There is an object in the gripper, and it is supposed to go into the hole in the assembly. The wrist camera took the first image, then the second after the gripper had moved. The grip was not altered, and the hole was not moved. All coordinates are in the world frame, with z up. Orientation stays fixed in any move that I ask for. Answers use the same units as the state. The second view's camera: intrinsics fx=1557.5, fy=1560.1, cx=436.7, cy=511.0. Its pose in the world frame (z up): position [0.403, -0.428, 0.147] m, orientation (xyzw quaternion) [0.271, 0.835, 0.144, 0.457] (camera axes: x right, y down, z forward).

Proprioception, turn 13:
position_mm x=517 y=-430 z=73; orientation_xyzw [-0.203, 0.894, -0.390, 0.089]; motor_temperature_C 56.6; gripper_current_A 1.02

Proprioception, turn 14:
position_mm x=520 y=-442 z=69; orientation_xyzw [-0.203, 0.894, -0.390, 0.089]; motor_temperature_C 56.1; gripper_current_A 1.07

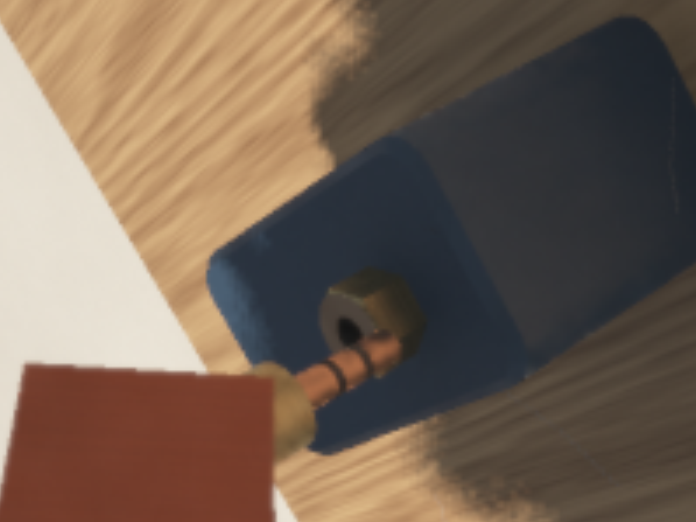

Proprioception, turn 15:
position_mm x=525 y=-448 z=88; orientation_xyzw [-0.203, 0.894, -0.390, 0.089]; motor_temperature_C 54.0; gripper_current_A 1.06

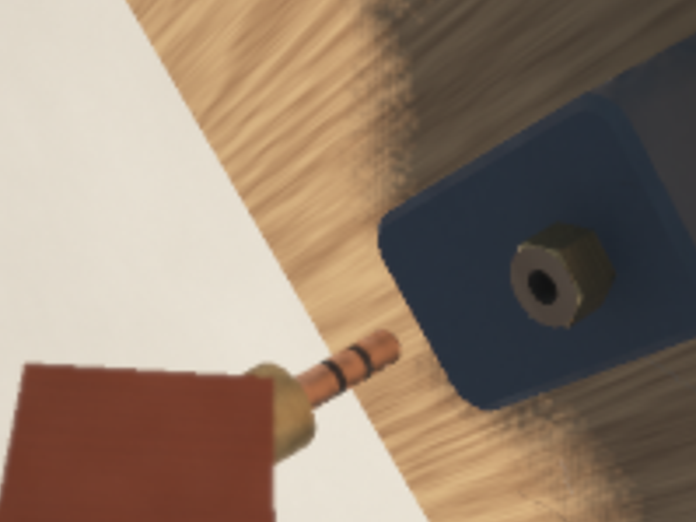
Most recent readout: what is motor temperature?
54.0 C
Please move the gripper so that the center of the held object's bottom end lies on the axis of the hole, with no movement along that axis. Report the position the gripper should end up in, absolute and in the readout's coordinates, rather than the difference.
x=525 y=-445 z=88
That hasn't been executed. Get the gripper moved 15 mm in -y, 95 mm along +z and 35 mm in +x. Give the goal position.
x=560 y=-463 z=183
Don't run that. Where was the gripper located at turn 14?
x=520 y=-442 z=69
